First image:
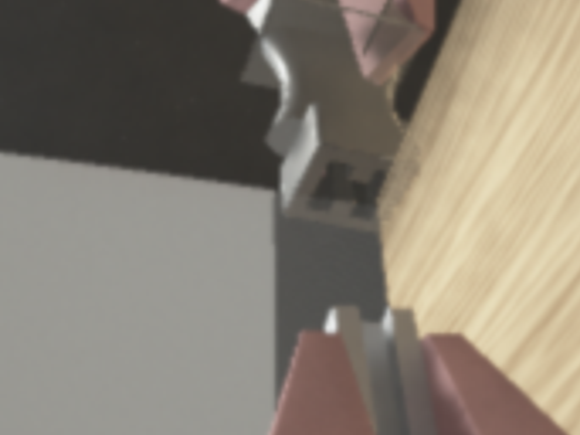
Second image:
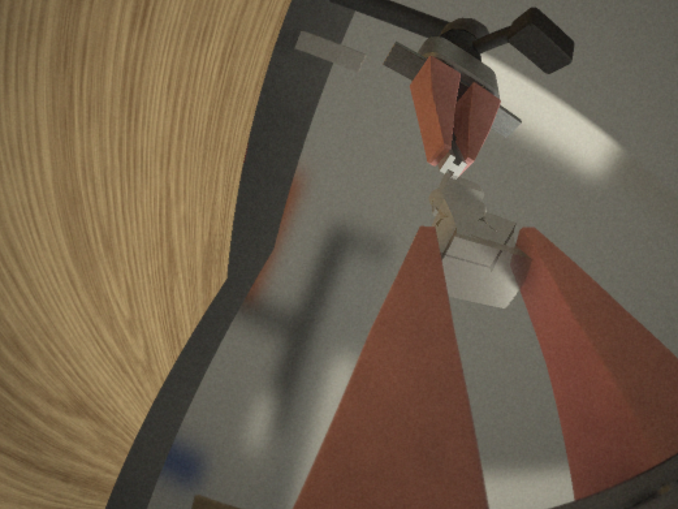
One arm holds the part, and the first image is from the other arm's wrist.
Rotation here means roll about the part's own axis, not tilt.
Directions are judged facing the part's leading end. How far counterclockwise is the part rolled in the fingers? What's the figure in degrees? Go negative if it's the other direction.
17.4
